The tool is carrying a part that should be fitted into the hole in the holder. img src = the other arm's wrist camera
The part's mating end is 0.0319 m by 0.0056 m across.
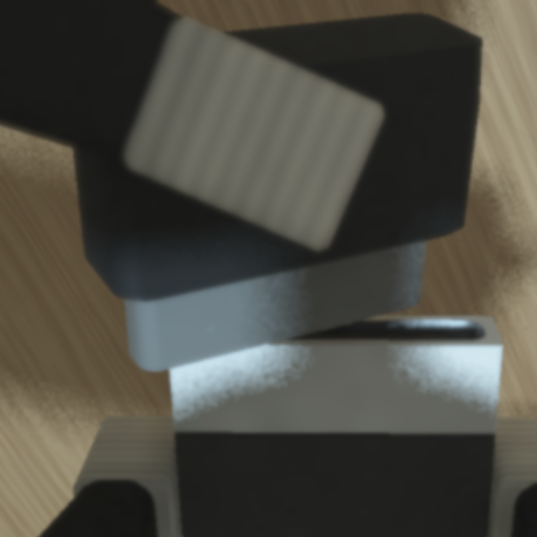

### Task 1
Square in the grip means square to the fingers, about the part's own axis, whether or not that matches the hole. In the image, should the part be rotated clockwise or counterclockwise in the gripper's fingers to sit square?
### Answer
clockwise
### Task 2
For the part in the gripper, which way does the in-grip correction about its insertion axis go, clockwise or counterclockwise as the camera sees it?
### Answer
clockwise
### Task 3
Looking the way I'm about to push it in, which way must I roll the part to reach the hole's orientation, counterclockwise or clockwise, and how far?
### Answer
Clockwise, 30°.
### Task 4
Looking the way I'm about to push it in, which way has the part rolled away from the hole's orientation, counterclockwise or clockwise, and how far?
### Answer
Counterclockwise, 30°.
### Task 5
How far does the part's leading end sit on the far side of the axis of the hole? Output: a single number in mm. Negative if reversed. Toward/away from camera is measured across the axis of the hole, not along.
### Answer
-6
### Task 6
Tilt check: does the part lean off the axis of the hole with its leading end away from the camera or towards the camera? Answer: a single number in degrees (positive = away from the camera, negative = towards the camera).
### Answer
10
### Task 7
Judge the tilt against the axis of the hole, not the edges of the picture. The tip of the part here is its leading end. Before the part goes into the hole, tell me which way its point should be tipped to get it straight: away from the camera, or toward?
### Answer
Toward
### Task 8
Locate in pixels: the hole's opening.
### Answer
(335, 329)
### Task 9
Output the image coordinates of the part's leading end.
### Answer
(282, 325)
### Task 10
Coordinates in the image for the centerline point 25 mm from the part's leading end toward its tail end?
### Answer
(286, 80)
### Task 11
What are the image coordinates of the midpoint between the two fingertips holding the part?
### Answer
(350, 180)
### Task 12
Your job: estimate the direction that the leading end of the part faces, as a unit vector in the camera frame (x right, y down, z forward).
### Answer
[-0.05, 0.81, 0.59]
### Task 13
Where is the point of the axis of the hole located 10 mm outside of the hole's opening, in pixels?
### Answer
(336, 240)
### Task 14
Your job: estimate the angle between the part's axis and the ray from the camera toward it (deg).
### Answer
59 degrees
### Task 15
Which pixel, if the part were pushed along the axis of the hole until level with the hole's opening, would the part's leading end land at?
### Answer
(283, 351)
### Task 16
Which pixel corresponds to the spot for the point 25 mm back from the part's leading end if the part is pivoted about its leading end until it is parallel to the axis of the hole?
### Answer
(277, 69)
